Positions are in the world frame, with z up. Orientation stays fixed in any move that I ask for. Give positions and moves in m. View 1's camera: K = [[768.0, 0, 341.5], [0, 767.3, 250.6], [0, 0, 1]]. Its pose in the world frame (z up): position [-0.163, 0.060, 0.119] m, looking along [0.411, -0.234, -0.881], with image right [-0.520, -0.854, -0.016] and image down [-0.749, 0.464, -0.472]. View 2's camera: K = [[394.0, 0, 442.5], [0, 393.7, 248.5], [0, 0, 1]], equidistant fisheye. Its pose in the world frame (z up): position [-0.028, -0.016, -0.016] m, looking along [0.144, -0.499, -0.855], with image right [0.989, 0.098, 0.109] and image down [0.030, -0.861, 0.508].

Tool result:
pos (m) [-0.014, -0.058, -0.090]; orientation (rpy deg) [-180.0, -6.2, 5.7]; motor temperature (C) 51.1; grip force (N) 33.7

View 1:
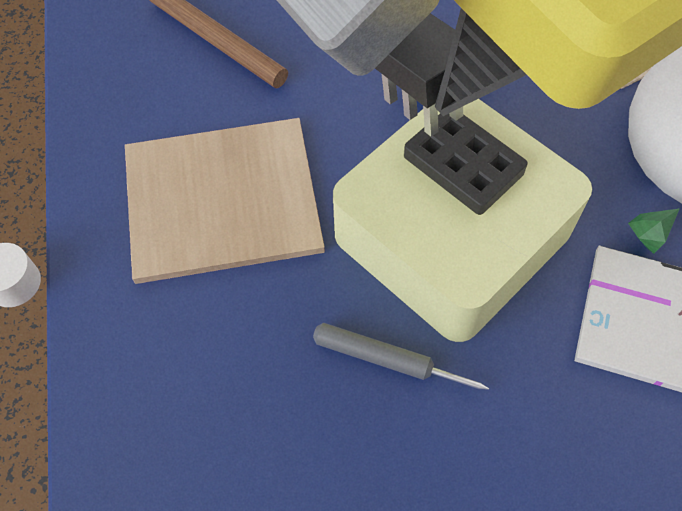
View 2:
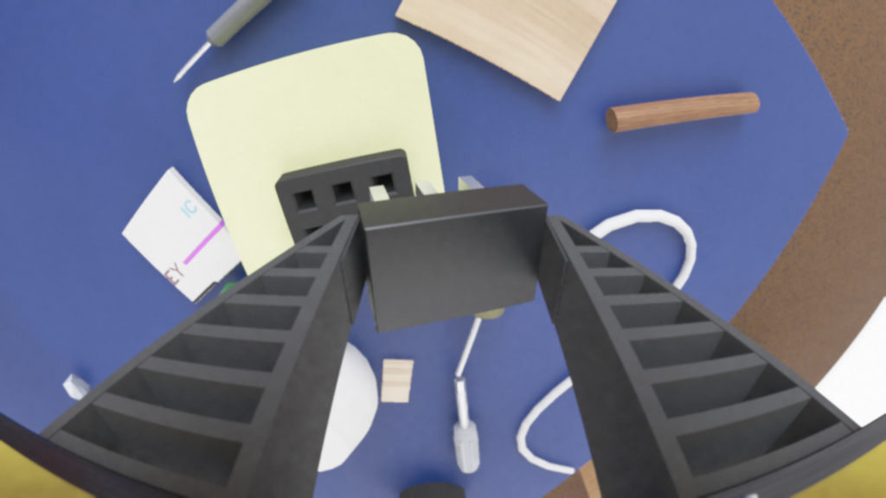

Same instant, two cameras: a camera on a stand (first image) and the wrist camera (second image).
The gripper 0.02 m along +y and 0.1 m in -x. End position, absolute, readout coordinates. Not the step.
[-0.114, -0.038, -0.090]
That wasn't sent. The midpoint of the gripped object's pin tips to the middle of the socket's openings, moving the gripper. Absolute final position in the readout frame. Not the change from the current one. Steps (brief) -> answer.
Now at [-0.014, -0.058, -0.090]
Move by [-0.021, -0.006, -0.009]
x: -0.014 - 0.021 = -0.035
y: -0.058 - 0.006 = -0.064
z: -0.090 - 0.009 = -0.099
Answer: [-0.035, -0.064, -0.099]
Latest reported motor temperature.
51.1 C
